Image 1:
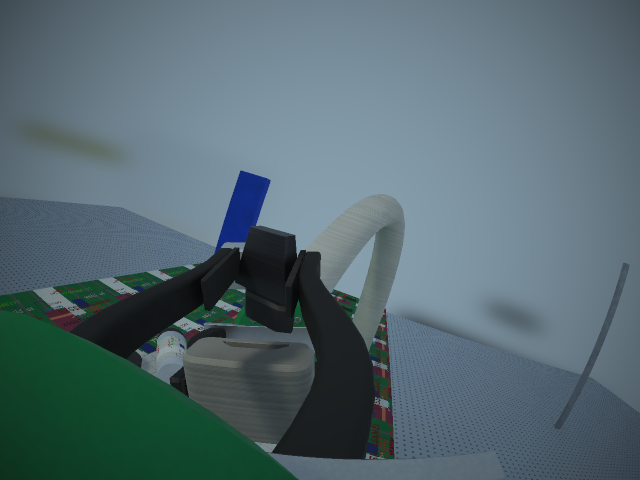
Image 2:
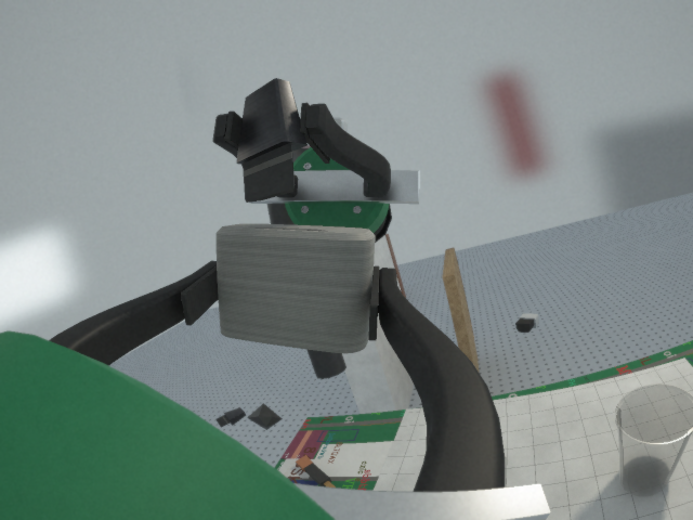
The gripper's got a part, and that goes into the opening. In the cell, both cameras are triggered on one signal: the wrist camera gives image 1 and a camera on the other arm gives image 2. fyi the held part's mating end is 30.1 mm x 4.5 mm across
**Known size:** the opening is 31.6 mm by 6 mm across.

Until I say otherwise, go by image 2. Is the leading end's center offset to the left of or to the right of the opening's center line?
left

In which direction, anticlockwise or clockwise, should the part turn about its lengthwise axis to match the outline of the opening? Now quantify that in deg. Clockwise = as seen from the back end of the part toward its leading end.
anticlockwise, 31°

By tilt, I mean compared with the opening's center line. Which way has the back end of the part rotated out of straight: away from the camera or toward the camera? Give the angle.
Away from the camera, 8°

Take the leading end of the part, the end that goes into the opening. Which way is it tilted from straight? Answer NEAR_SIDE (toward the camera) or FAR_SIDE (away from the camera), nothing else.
NEAR_SIDE

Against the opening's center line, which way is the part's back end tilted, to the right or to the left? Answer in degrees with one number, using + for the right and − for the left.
-6

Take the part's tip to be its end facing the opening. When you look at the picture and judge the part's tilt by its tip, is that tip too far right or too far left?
The tip is too far right.

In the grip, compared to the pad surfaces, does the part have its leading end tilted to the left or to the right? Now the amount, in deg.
right, 7°
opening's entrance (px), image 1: (253,345)
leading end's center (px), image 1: (263,322)
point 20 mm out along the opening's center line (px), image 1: (251,303)
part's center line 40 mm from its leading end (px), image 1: (271,234)
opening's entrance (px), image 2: (285,228)
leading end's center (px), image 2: (272,196)
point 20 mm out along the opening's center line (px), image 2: (286,172)
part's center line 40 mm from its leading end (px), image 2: (266,93)
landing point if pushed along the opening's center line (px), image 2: (271,228)
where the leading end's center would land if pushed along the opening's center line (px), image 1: (264,345)

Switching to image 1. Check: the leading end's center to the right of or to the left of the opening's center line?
right

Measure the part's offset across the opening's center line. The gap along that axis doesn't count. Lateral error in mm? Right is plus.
5.0 mm
